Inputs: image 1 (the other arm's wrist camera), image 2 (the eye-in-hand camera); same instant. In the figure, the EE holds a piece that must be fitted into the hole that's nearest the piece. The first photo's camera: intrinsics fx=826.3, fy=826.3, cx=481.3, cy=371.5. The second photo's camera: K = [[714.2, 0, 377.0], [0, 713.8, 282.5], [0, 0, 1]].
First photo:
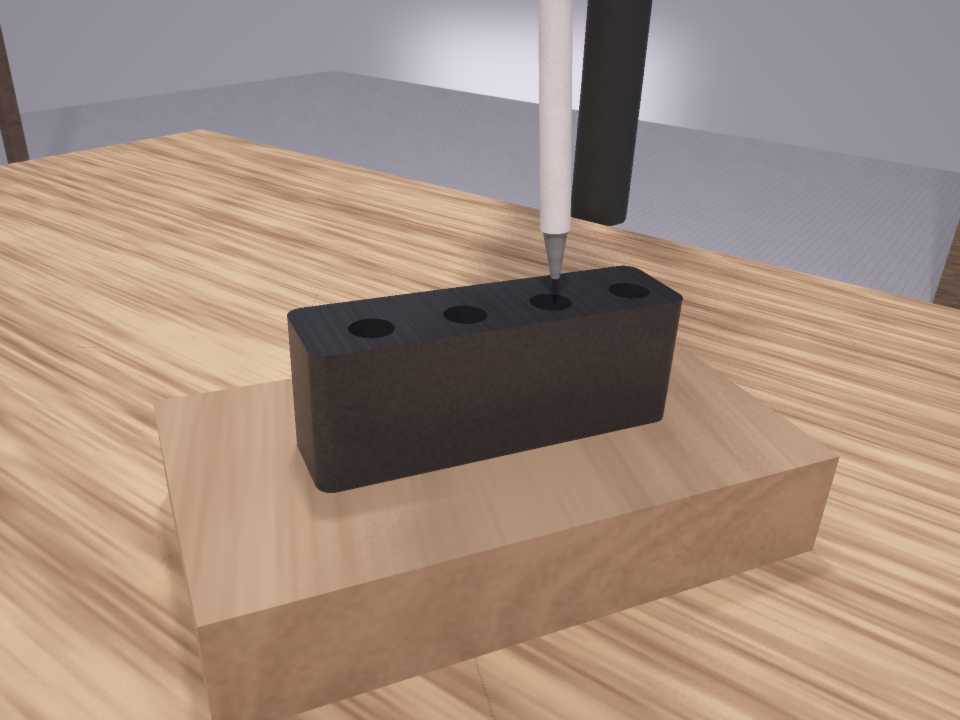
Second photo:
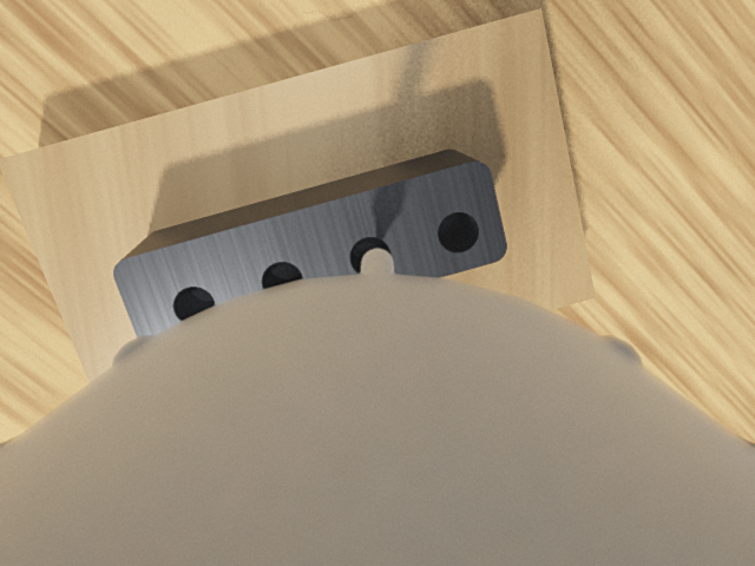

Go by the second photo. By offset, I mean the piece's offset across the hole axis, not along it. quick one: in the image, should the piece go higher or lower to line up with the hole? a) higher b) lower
b

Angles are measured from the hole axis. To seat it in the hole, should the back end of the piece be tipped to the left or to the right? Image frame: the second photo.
right

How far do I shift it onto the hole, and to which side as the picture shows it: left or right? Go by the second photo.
2 mm to the left
